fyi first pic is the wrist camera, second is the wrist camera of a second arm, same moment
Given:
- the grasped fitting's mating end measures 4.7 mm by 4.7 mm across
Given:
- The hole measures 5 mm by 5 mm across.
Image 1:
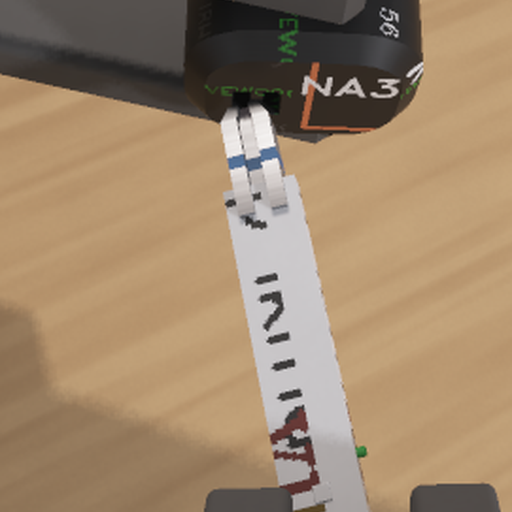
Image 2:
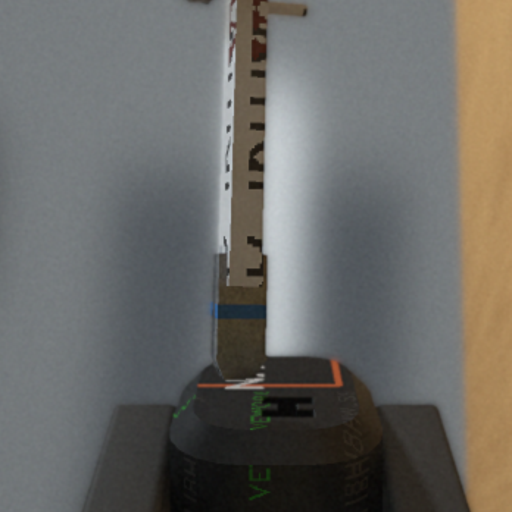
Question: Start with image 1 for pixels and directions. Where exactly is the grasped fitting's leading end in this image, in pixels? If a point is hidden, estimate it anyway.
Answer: (245, 109)
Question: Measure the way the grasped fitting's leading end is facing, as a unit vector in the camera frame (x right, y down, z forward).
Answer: [-0.22, -0.88, 0.42]
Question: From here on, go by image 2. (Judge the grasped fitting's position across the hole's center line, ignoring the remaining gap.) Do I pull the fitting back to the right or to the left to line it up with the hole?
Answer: right
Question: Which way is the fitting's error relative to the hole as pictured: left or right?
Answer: Left
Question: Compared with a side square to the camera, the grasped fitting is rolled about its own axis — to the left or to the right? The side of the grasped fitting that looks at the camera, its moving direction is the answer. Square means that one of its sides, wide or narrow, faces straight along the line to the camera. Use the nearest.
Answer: Right
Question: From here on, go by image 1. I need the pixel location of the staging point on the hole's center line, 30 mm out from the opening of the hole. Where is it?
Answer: (249, 389)
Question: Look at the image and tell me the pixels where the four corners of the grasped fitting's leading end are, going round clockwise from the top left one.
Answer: (228, 107), (256, 100), (261, 111), (234, 118)
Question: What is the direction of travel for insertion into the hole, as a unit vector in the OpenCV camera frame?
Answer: [-0.02, -0.88, 0.47]
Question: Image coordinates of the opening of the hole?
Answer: (256, 103)
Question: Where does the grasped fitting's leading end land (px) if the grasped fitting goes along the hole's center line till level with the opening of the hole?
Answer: (245, 81)
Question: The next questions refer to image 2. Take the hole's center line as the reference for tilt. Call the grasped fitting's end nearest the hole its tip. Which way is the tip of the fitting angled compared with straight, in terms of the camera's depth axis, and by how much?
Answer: Toward the camera, 12°
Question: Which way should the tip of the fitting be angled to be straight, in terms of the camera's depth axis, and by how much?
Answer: Away from the camera, 12°
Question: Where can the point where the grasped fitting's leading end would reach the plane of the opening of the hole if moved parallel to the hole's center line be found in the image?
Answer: (236, 411)
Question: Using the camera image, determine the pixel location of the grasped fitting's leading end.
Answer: (236, 377)
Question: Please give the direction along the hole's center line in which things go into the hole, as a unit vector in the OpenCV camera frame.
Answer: [0.00, 1.00, 0.05]
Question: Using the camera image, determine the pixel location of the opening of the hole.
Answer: (287, 406)
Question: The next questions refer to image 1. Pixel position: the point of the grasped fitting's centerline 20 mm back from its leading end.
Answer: (284, 300)
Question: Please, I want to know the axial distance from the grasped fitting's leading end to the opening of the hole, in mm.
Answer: 3.3
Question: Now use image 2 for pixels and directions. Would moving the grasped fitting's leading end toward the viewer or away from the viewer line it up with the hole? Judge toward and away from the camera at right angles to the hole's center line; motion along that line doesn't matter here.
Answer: Away
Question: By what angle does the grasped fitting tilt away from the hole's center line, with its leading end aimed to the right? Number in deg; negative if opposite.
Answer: -1
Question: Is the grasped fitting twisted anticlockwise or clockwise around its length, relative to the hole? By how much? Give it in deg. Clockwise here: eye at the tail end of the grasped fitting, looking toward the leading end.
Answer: 13° anticlockwise
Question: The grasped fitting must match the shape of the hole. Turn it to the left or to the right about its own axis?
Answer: Left
